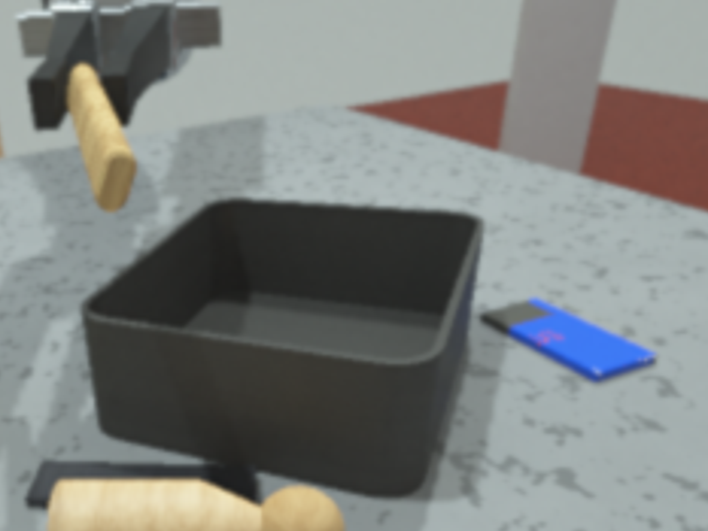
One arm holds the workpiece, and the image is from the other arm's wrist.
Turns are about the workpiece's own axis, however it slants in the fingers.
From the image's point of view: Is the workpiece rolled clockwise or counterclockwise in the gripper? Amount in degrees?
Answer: clockwise, 22.1°
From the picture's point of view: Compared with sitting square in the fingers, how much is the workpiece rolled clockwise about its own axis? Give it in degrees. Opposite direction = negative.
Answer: 22.1
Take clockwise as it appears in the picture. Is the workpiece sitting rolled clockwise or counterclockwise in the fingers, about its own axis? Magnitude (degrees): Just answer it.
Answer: clockwise, 22.1°
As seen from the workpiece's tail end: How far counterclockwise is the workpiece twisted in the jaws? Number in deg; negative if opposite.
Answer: 22.1
